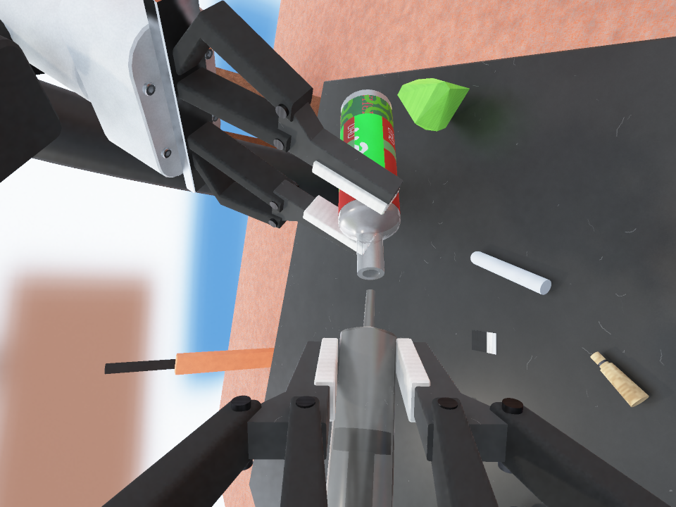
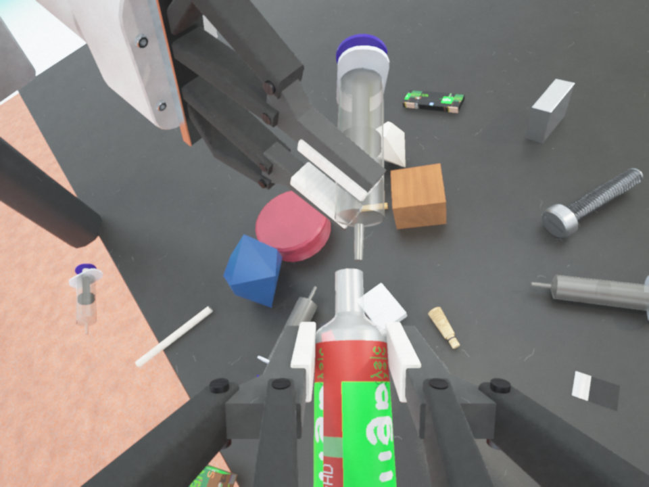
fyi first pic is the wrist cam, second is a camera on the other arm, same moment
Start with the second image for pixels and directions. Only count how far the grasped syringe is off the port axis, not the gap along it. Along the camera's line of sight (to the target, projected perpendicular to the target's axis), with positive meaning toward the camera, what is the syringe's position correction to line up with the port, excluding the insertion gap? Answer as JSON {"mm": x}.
{"mm": 1}
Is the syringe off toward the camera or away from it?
away
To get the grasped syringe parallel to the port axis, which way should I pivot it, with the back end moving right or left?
left
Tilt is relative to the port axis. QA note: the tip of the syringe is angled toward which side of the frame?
Left
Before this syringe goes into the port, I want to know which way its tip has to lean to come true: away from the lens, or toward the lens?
Toward the lens
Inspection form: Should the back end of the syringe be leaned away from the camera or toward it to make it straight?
The back end should be leaned 4° away from the camera.
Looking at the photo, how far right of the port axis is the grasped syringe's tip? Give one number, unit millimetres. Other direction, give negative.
+4
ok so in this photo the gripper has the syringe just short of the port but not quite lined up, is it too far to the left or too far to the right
too far to the right
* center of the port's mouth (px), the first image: [370, 273]
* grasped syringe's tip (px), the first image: [370, 291]
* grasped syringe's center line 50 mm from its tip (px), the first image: [362, 435]
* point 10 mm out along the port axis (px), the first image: [371, 298]
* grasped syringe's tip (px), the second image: [358, 260]
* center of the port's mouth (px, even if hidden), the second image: [348, 272]
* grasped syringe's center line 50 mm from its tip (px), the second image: [360, 148]
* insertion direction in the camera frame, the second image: [0.01, 0.93, -0.36]
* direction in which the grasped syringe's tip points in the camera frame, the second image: [-0.04, 0.95, -0.30]
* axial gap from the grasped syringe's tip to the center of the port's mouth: 5 mm
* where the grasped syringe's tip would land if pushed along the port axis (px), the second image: [359, 273]
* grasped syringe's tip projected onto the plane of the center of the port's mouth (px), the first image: [370, 278]
